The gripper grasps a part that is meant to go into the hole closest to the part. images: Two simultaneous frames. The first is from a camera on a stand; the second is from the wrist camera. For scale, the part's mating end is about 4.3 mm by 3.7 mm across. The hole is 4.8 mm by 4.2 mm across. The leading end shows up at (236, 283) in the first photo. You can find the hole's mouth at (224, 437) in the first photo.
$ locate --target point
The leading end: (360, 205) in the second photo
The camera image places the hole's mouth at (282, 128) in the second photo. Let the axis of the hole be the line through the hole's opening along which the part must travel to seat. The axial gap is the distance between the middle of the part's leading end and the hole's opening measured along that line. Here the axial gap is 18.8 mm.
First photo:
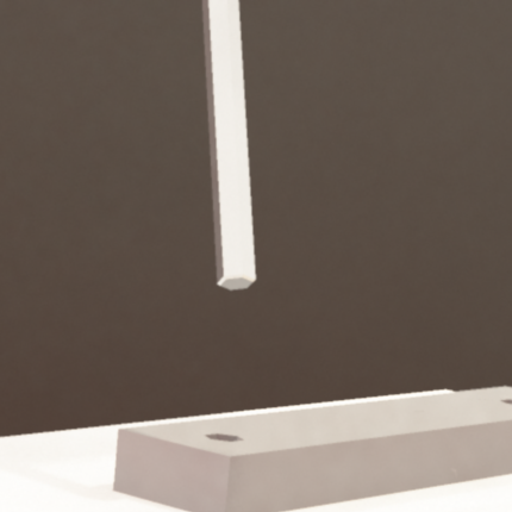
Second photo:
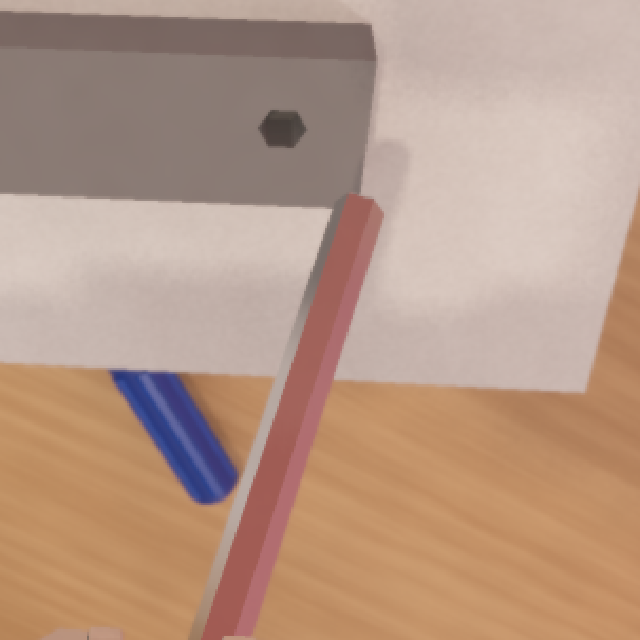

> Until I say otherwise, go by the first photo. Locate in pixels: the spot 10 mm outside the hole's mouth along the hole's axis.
(231, 352)

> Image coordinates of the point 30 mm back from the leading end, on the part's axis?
(222, 47)

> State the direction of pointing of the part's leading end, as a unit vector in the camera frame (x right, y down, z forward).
[0.03, 0.93, -0.37]

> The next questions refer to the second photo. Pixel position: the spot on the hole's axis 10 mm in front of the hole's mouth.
(285, 187)

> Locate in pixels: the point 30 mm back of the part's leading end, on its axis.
(253, 534)

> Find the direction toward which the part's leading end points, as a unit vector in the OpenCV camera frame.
[0.35, -0.82, 0.46]

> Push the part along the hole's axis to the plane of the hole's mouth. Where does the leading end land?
(346, 91)

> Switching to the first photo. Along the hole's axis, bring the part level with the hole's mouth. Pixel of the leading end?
(221, 448)

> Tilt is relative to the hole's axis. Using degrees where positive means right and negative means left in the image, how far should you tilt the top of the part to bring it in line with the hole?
8°

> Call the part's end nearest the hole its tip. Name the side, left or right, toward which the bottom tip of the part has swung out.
right

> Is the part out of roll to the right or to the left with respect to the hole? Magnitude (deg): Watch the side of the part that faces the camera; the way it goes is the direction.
0°

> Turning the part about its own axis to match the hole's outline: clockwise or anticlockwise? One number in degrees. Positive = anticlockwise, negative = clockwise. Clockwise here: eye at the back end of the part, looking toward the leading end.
0

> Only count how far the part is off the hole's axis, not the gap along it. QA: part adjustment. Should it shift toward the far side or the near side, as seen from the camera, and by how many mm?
Far side, 7.3 mm

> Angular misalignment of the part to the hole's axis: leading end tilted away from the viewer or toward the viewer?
Toward

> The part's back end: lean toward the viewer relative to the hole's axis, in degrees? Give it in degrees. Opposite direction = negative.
-29
